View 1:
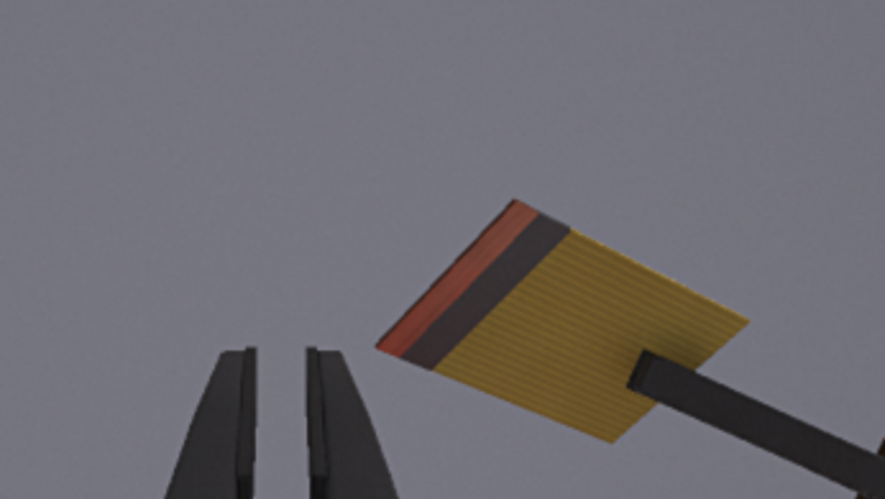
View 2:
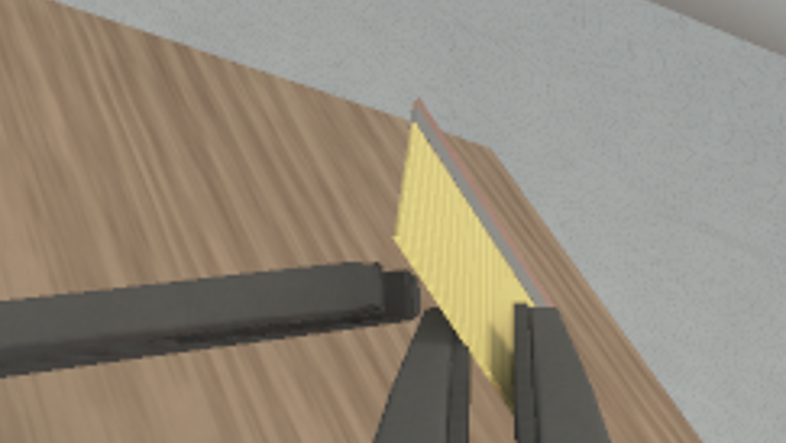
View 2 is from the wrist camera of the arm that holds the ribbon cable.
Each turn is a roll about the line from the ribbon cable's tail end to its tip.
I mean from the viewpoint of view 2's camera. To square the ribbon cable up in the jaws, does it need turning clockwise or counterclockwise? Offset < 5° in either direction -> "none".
Clockwise
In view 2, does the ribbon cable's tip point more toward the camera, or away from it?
Away
